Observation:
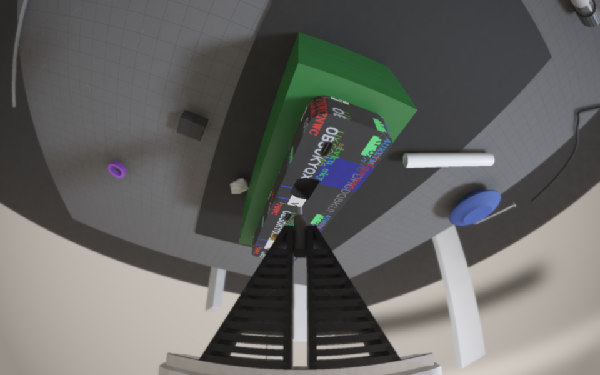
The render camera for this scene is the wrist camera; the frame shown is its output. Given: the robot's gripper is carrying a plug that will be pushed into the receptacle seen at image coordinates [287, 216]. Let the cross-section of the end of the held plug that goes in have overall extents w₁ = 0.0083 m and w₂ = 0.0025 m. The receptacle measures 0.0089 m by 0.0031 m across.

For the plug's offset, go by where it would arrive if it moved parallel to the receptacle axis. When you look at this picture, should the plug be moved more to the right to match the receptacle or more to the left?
left
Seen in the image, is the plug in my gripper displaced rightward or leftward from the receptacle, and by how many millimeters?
Rightward, 8 mm
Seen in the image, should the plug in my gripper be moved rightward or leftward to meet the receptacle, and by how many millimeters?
Leftward, 8 mm
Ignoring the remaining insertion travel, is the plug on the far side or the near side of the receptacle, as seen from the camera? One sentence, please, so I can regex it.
It is on the near side.
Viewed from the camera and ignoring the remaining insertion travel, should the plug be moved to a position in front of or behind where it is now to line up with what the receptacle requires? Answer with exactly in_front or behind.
behind
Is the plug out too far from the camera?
No
